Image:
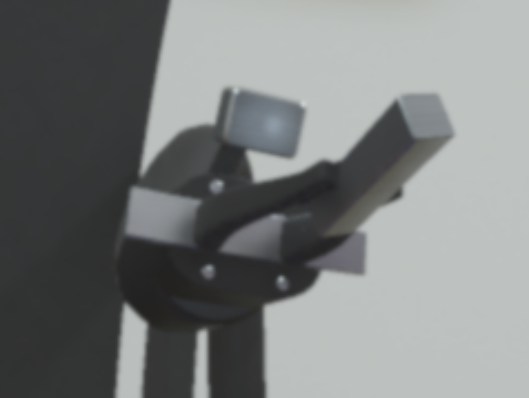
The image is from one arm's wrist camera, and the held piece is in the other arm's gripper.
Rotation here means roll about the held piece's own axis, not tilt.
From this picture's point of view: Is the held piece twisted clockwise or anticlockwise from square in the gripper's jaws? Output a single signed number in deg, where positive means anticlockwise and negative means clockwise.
17

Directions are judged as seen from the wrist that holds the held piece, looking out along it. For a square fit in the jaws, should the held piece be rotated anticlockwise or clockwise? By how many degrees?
anticlockwise, 17 deg
